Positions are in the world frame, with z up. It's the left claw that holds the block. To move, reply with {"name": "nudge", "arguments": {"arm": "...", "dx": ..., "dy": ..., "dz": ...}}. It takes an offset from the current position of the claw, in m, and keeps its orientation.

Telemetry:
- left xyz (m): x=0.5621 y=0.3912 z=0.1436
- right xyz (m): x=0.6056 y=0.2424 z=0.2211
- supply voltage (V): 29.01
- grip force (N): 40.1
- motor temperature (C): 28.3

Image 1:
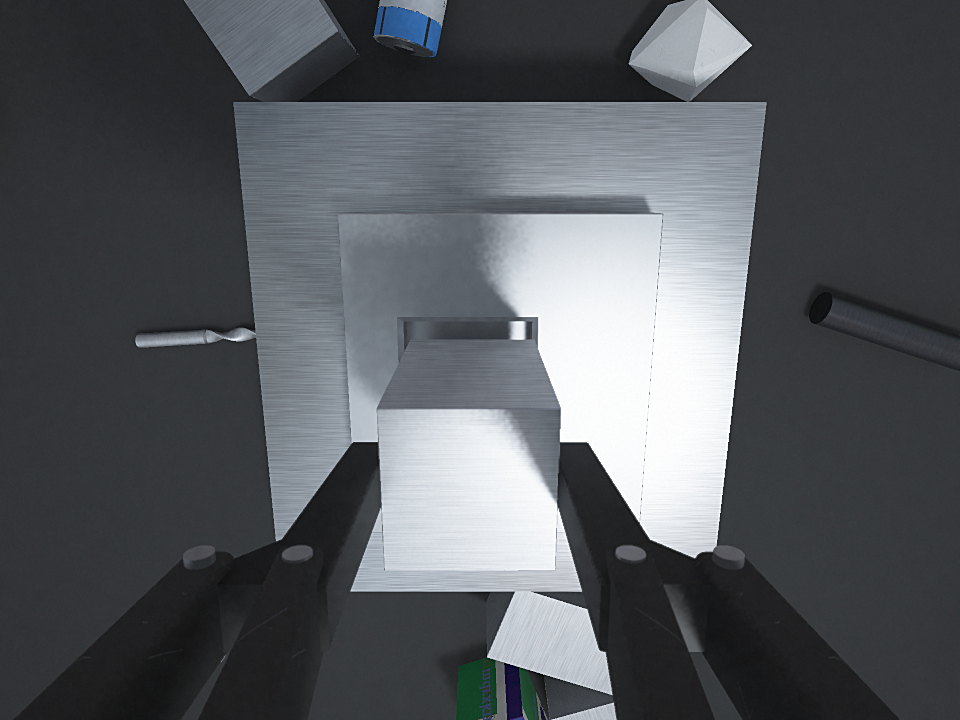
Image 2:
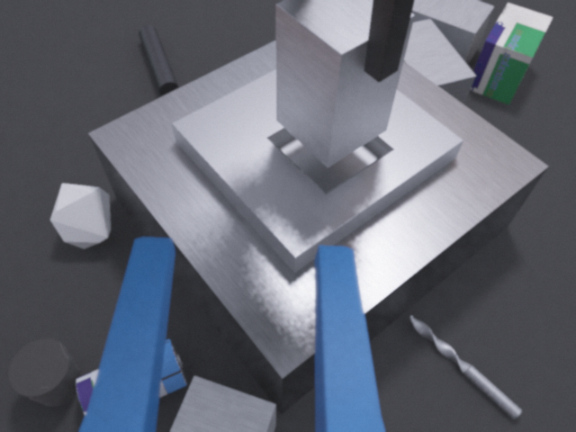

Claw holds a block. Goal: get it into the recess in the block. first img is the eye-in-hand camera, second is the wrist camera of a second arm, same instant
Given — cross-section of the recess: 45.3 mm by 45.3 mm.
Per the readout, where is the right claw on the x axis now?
0.6056 m
